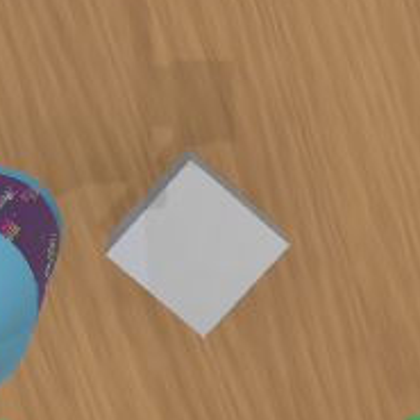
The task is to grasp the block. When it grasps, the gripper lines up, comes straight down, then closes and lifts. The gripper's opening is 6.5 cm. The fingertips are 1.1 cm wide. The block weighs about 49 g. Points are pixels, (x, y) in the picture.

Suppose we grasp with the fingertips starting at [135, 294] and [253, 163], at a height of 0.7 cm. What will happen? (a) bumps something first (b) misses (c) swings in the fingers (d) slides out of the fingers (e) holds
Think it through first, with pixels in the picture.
Way in: clear.
The fingers overlap it by 2.0 cm from their tips.
Width at the pads: 4.3 cm
Once gripped, the pads press on it head-on.
Weight: about 49 g
Center of mass: [195, 239], 0.2 cm horizontally from the middle of where it's gripped
The pads can hold that.
Answer: e
